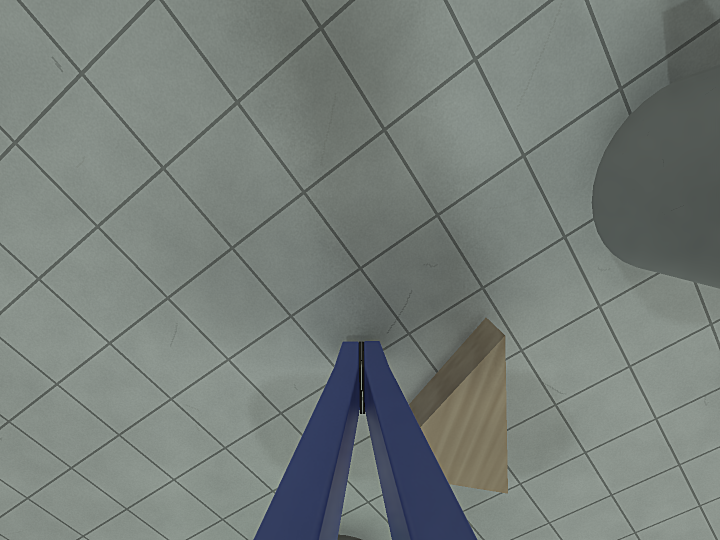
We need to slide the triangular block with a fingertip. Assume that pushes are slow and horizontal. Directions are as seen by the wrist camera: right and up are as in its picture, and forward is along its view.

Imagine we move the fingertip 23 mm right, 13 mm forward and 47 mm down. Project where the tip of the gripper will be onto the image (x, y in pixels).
(409, 452)

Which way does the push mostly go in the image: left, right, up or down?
down

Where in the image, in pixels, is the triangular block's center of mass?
(455, 424)

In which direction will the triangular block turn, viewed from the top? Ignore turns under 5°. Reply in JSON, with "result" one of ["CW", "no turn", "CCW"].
{"result": "CCW"}
